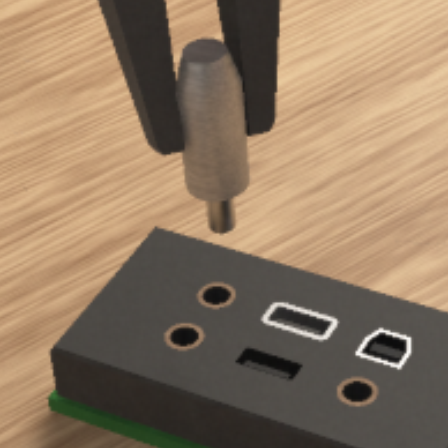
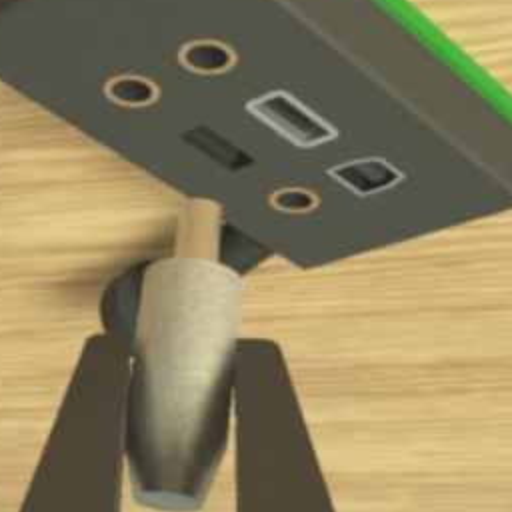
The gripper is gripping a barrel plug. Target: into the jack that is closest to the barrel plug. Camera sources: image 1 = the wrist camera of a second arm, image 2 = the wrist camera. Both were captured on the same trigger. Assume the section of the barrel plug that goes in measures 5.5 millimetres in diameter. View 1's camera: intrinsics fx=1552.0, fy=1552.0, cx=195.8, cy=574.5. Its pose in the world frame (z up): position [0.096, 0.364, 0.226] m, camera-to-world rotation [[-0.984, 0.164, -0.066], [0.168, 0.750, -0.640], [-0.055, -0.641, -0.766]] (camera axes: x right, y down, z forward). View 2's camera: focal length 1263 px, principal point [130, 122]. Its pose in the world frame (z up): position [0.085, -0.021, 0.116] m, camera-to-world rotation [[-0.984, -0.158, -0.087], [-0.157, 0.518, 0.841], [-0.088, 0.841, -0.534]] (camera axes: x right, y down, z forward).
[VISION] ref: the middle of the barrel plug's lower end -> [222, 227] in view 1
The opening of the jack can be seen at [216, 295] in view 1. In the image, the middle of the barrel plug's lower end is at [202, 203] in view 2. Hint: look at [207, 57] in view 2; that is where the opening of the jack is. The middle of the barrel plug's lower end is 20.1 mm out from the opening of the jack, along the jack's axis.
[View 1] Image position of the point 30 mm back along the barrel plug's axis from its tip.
[208, 94]

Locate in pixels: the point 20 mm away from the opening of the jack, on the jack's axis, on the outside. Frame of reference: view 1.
[211, 216]

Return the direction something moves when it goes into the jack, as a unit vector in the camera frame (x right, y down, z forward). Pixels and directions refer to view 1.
[0.06, 0.64, 0.77]

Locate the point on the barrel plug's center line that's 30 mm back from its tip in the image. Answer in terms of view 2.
[176, 427]

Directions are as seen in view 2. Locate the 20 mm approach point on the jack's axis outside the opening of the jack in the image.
[198, 185]

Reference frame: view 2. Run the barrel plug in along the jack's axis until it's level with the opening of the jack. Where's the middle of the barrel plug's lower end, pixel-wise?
[210, 75]

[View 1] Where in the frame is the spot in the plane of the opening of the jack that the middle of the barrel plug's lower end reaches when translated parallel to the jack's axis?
[226, 307]

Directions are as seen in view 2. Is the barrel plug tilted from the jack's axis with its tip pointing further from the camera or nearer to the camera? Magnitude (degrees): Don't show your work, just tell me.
0 degrees

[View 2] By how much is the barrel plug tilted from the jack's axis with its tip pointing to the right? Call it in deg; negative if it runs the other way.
2

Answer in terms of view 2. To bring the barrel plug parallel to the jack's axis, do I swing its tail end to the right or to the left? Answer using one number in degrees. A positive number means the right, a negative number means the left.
2

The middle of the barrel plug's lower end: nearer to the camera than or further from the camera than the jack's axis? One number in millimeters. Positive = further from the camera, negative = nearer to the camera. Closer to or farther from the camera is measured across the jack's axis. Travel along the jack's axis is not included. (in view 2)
4.3

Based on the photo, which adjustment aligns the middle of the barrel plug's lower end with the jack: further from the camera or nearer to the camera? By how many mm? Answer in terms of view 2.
nearer, 4.3 mm
